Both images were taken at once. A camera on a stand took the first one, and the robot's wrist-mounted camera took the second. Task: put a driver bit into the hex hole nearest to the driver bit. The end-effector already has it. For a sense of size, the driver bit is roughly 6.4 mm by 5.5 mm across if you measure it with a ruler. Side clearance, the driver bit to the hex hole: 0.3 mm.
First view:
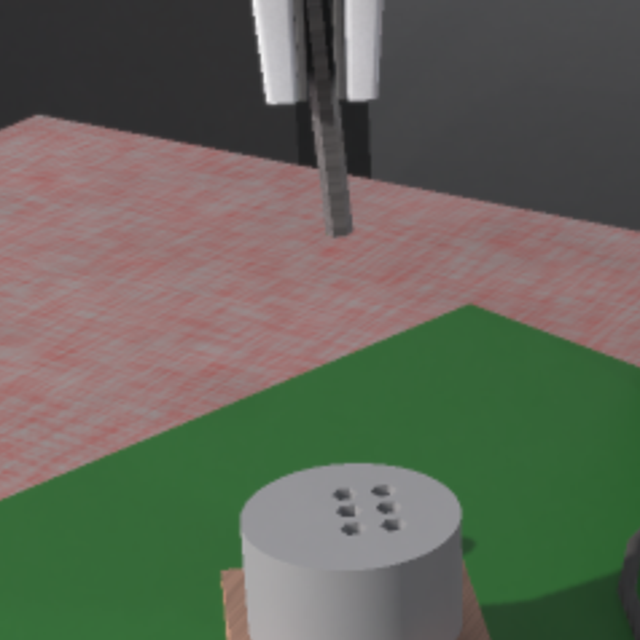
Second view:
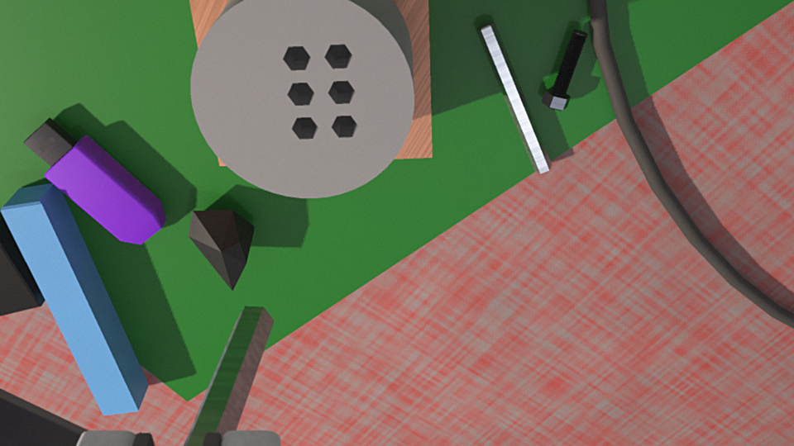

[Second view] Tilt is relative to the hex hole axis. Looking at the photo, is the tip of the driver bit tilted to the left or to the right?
To the right.
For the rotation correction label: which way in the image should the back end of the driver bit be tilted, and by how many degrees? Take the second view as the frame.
Right, 4°
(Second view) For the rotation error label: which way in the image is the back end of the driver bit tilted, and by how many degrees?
Left, 4°
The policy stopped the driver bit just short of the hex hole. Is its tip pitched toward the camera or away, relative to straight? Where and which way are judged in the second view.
Its tip is pitched away from the camera.
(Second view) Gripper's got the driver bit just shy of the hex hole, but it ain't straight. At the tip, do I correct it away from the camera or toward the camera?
Toward
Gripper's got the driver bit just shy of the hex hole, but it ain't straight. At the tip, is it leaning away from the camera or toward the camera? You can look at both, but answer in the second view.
Away
